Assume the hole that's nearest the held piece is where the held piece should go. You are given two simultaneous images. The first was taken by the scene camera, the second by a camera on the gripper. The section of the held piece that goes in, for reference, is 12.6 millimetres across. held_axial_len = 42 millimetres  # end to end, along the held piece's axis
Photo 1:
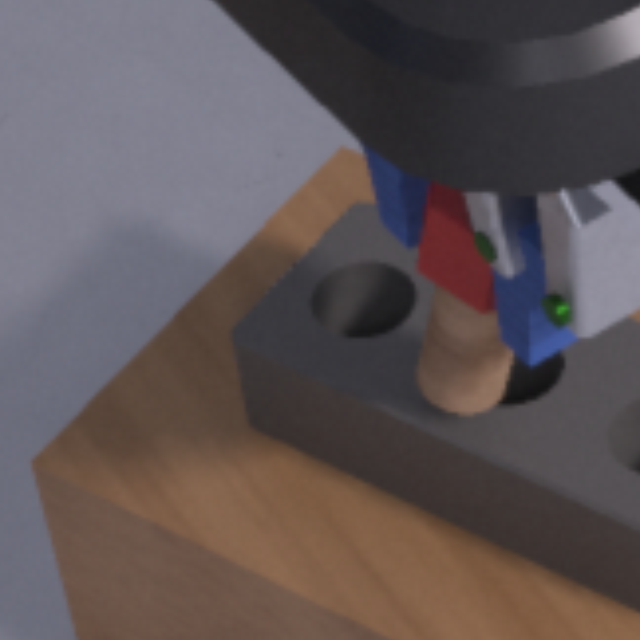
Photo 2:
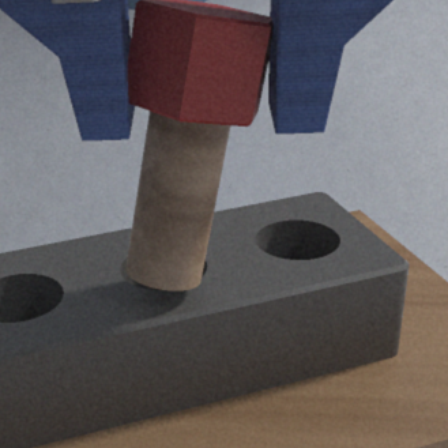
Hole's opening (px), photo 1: [510, 366]
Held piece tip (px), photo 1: [461, 378]
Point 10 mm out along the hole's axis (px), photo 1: [504, 317]
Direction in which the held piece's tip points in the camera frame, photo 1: [-0.19, 0.56, 0.80]
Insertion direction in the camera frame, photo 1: [0.05, 0.63, 0.77]
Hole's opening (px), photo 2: [163, 266]
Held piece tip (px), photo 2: [163, 274]
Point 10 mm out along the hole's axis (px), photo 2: [160, 216]
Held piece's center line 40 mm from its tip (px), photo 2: [206, 23]
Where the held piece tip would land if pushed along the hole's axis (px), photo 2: [164, 292]
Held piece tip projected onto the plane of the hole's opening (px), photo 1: [463, 395]
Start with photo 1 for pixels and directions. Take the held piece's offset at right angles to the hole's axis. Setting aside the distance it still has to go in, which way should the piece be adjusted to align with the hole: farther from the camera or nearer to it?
Farther
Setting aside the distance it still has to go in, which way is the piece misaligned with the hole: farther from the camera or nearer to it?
Nearer
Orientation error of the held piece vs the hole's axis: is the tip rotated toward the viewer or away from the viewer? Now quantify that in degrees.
Away, 6°
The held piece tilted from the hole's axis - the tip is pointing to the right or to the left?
Left
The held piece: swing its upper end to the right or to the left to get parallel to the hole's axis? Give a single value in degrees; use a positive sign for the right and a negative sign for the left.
-13
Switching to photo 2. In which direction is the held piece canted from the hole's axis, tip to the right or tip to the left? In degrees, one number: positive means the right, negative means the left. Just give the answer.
-12
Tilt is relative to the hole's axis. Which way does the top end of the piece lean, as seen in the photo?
Right
